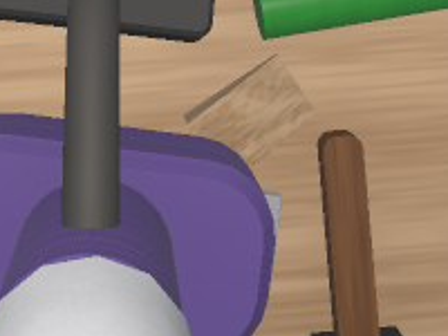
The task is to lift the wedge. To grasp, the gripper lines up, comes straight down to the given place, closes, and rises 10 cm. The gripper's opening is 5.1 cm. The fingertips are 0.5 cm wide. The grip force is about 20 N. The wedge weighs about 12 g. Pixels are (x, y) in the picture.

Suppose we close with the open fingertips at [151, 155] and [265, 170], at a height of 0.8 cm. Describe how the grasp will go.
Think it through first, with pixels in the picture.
Way in: clear.
The fingers overlap it by 1.3 cm from their tips.
They meet a corner or a slope.
That's too steep for friction to hold.
Answer: It slips out as the fingers close.
